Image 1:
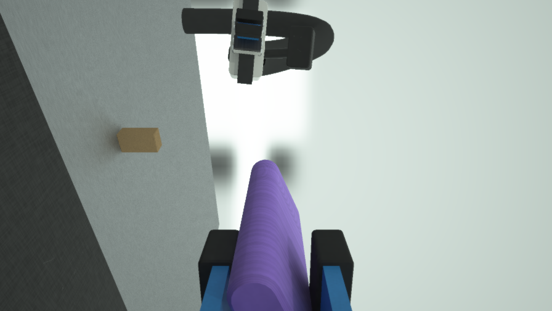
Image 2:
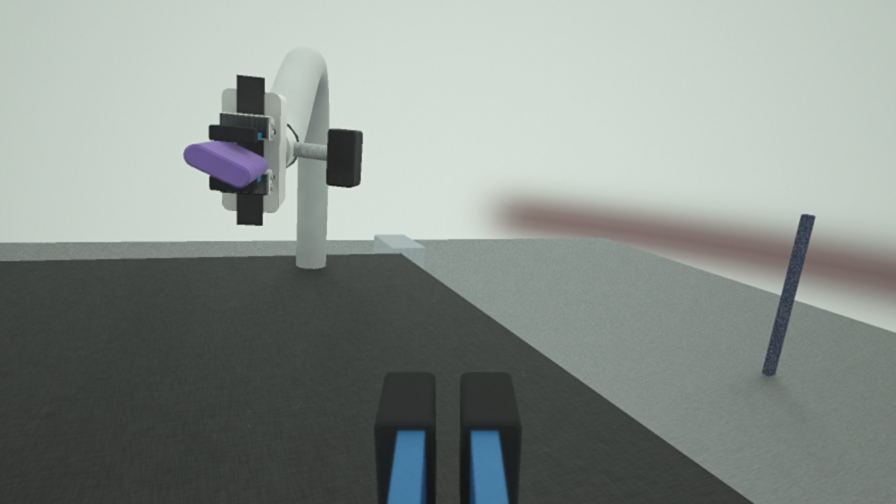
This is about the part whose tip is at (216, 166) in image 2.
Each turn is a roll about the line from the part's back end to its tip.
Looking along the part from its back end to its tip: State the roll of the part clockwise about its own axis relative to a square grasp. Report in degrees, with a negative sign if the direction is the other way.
-24
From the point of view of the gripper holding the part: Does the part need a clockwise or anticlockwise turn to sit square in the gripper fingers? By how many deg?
24 deg clockwise
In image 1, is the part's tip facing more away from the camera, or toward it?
away
